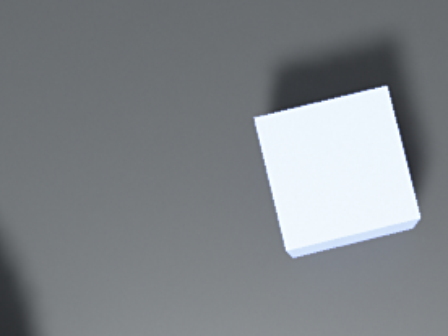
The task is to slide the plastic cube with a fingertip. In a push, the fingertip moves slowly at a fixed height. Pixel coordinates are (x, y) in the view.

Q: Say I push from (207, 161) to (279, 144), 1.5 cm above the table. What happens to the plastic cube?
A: It slides, and turns clockwise by about 30° (seen from above).
